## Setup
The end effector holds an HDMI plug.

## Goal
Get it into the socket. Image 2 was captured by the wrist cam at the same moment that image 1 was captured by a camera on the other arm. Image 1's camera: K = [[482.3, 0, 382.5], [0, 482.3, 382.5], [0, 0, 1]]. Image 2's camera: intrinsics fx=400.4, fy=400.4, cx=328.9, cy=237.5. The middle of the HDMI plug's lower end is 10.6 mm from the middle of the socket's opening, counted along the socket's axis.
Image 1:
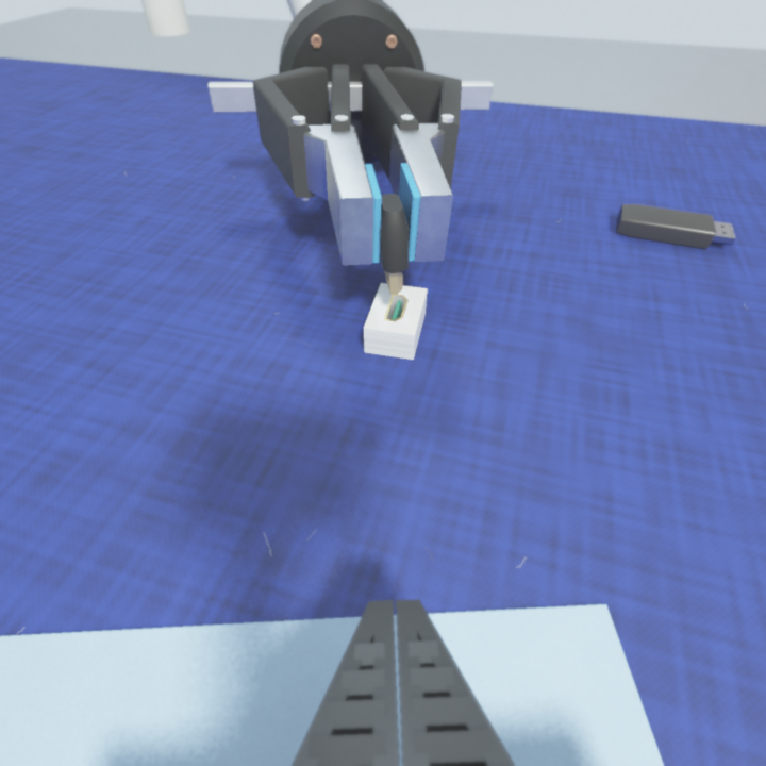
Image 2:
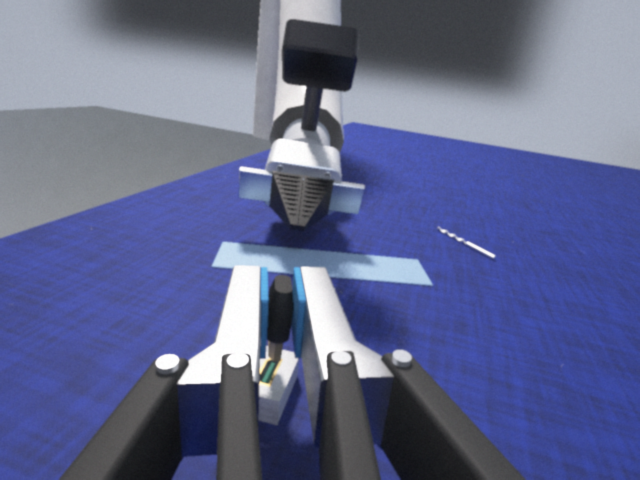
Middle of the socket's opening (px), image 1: [396, 307]
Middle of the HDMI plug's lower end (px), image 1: [393, 282]
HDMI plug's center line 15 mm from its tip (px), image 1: [392, 242]
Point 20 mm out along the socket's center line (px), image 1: [398, 258]
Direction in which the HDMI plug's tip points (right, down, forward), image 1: [0.04, 0.70, 0.71]
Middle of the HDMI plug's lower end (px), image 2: [274, 348]
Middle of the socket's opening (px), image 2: [268, 370]
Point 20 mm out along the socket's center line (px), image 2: [272, 327]
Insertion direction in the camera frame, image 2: [-0.13, 0.92, 0.38]
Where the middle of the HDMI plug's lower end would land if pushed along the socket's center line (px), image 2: [271, 370]
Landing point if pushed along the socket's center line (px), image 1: [393, 307]

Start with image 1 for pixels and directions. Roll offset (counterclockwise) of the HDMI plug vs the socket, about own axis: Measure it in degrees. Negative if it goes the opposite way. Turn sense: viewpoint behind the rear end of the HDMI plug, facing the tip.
20

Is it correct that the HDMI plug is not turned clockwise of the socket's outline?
Yes

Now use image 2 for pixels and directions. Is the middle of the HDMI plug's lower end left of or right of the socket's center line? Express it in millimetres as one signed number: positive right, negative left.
1.2
